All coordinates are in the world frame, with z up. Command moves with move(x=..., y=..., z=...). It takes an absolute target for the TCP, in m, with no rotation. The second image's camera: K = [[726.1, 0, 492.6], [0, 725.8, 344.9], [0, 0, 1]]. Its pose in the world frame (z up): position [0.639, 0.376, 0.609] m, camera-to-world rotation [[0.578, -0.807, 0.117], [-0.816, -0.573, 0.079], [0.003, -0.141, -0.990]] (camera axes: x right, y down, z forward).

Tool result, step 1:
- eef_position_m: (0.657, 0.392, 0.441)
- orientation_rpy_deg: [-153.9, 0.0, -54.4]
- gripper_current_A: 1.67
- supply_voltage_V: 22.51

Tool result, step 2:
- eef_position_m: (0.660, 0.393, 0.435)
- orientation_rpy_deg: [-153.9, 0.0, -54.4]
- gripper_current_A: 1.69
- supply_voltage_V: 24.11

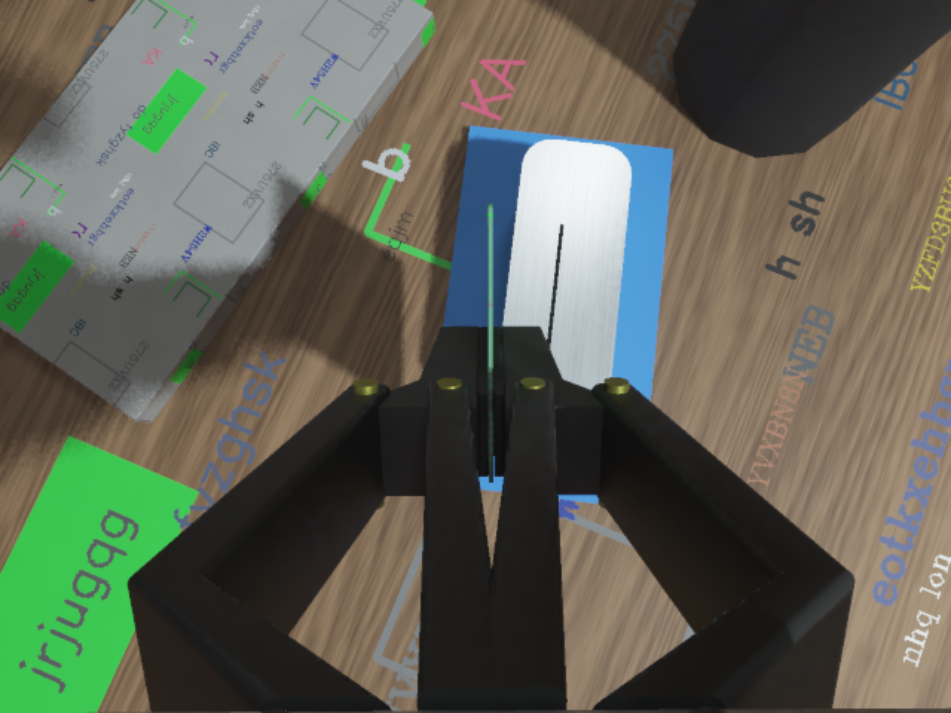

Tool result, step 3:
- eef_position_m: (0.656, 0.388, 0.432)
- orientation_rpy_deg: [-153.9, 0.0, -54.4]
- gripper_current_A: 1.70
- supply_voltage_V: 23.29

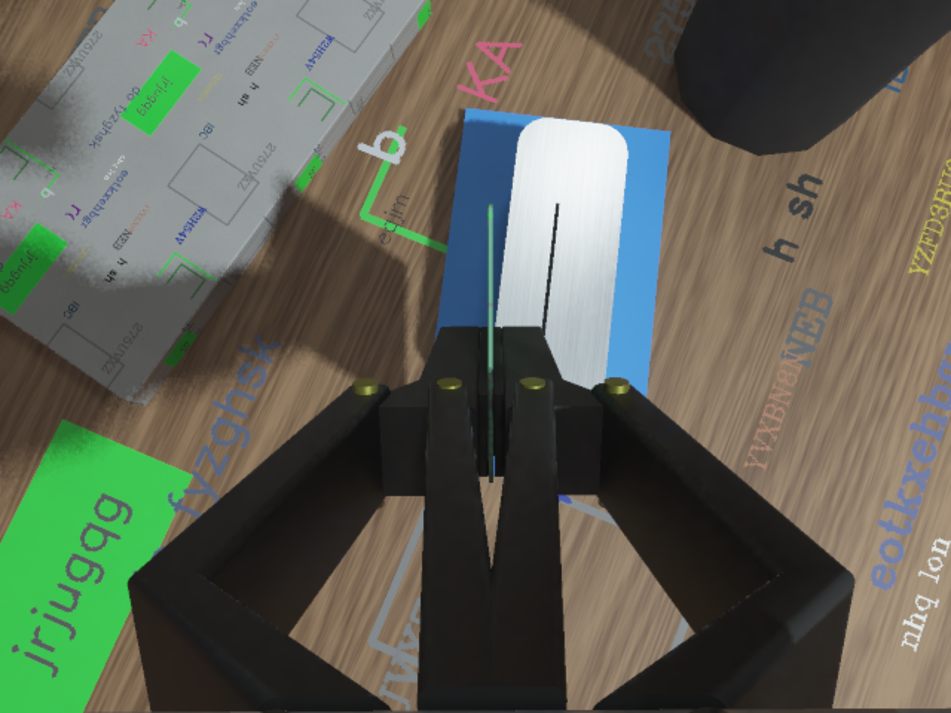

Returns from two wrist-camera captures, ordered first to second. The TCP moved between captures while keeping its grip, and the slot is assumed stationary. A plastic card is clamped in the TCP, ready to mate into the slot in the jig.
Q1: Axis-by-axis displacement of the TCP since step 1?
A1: (-0.001, -0.004, -0.009)
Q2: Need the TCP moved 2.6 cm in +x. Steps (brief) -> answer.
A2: Now at (0.656, 0.388, 0.432)
Move by (0.026, 0.000, 0.000)
x: 0.656 + 0.026 = 0.682
y: 0.388 + 0.000 = 0.388
z: 0.432 + 0.000 = 0.432
Answer: move(x=0.682, y=0.388, z=0.432)
